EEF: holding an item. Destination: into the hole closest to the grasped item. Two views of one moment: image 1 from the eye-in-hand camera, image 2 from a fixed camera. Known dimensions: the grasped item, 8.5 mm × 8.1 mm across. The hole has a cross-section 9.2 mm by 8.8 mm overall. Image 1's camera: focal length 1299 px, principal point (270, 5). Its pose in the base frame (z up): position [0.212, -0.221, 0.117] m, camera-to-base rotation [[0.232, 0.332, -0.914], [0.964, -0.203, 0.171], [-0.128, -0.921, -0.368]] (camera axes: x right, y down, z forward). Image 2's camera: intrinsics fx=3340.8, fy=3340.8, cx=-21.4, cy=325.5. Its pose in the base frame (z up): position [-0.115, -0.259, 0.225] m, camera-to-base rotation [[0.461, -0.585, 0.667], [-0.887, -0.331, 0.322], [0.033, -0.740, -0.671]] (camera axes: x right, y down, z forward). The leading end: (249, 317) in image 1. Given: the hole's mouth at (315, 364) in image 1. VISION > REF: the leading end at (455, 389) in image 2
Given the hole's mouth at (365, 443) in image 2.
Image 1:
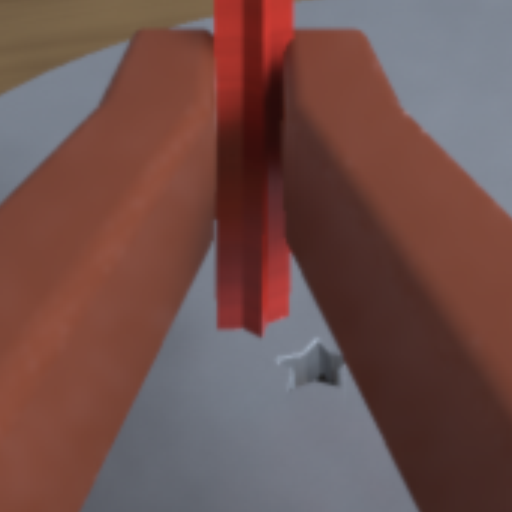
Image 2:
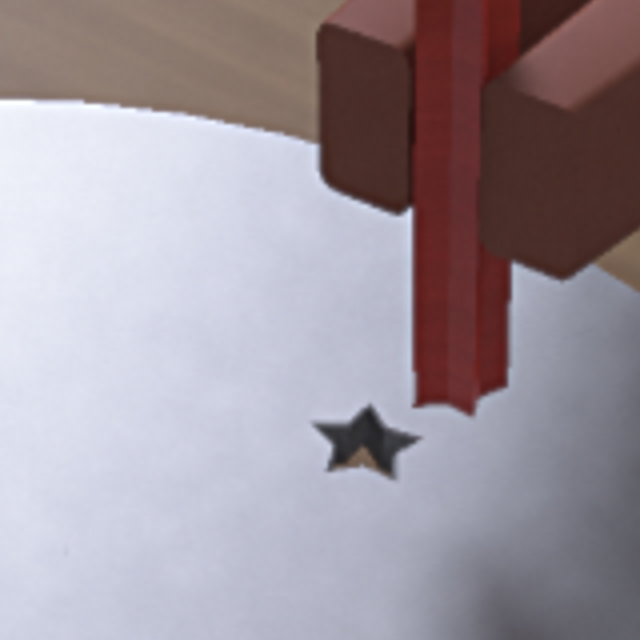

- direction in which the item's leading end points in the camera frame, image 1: [-0.01, 0.93, 0.37]
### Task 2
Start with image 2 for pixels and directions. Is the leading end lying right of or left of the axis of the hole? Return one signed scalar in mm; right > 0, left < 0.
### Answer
6.8
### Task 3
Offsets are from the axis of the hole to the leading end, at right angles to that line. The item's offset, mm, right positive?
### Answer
6.8 mm
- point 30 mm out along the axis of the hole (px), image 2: (406, 178)
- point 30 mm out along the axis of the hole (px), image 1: (283, 135)
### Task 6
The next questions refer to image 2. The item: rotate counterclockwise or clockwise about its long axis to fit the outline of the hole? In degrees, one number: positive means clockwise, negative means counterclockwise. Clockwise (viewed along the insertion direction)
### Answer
-13
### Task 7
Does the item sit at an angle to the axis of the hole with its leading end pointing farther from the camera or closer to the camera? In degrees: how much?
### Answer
closer, 4°
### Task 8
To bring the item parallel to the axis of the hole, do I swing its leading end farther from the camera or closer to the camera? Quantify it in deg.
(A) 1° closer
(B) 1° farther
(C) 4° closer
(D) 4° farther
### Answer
D
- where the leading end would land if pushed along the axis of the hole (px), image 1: (260, 383)
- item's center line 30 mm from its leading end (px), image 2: (460, 93)
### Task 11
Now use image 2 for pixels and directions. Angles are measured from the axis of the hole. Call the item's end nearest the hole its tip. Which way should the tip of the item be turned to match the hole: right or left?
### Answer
Left
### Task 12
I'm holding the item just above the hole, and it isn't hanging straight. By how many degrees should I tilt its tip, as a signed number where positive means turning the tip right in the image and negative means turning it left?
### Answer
-7°
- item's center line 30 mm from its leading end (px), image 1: (249, 72)
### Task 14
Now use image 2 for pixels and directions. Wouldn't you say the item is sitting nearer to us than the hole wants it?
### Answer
Yes
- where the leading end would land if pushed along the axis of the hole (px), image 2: (441, 465)
